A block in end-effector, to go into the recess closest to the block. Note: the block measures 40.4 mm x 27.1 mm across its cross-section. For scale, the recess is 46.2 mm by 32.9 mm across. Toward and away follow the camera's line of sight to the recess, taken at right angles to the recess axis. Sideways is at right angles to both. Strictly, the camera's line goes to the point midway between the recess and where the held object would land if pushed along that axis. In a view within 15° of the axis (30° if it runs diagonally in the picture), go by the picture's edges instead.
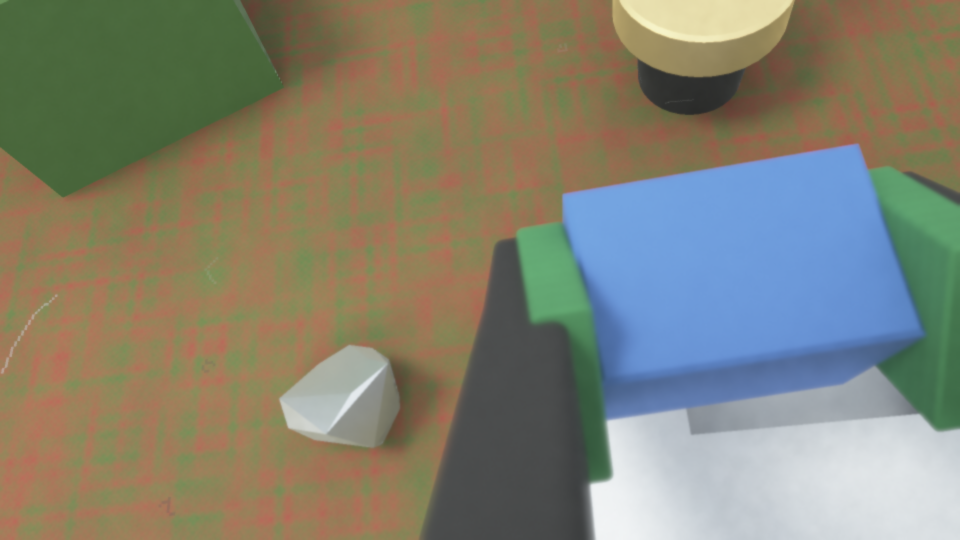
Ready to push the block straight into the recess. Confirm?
Not yet. Tilt the block's upper end 5° left and 4° away from the camera, pivoting on its leading end. Turn it 4° clockwise, as seen from its upper end. Shift the block 16 mm right and 17 mm away from the camera. Then slide it straight in.
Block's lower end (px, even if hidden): x=696, y=325
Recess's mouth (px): x=792, y=343
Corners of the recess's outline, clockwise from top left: x=663, y=282, x=888, y=256, x=939, y=412, x=690, y=435
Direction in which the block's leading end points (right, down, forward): [0.11, 0.34, 0.93]
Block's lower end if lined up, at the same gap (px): x=830, y=286
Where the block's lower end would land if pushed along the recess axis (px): x=680, y=375
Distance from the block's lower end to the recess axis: 23 mm
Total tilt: 6°
